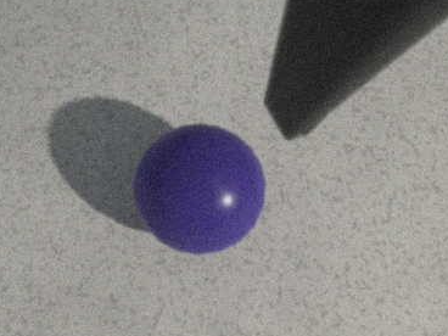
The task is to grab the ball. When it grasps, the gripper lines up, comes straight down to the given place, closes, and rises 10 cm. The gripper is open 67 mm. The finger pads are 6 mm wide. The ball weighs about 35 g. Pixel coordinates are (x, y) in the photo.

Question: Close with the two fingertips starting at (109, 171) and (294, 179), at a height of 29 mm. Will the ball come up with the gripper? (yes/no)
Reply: yes
